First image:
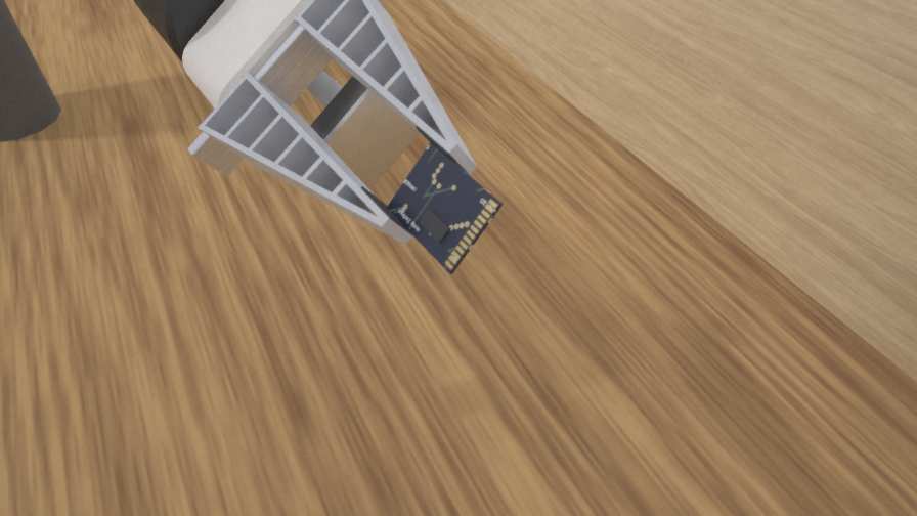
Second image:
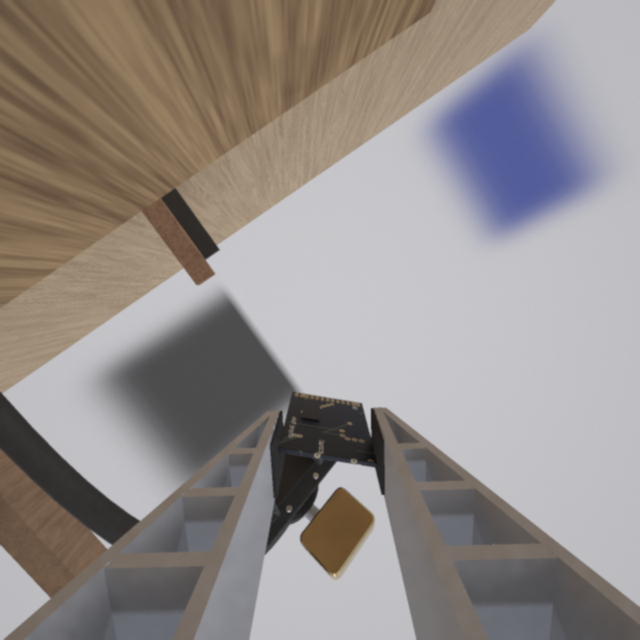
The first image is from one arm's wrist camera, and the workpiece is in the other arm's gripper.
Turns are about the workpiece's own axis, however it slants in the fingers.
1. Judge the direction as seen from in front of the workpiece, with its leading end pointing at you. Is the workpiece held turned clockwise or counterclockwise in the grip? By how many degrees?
Counterclockwise, 11.9°
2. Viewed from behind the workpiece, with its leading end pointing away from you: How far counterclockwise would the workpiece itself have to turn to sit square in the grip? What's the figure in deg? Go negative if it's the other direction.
+11.9
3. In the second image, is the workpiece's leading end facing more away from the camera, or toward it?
Away
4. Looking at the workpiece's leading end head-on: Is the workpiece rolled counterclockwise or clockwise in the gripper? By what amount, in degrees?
Counterclockwise, 11.9°
